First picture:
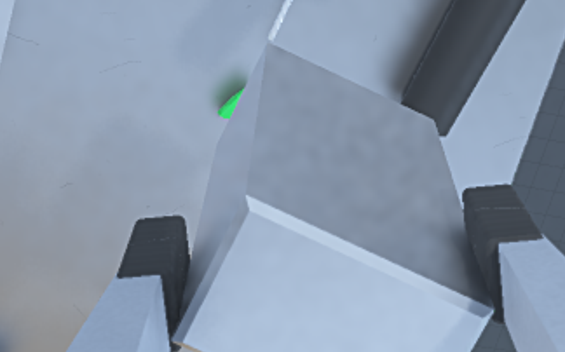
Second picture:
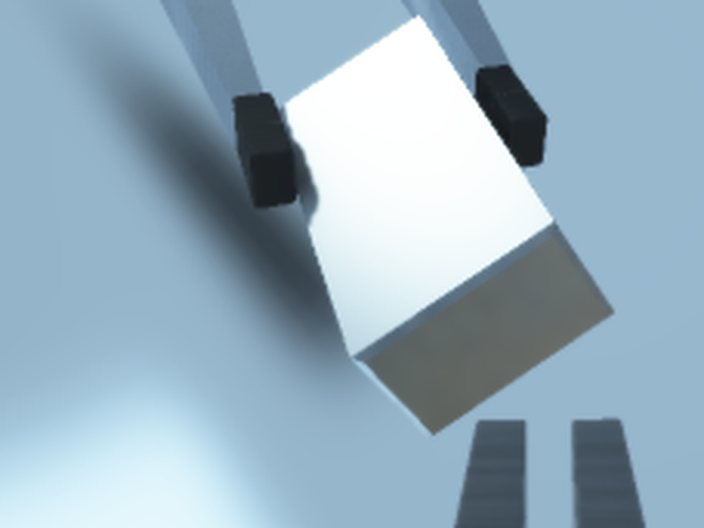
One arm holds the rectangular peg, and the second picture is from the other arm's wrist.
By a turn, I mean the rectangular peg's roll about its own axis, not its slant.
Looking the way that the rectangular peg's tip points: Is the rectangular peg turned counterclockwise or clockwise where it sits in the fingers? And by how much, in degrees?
Clockwise, 31.5°
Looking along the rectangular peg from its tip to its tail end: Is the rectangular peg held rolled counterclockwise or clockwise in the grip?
Counterclockwise
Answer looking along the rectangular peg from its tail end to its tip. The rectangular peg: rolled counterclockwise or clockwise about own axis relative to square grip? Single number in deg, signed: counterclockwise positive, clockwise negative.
-31.5
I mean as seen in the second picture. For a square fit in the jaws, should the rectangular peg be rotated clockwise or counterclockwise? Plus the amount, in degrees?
Clockwise, 31.5°
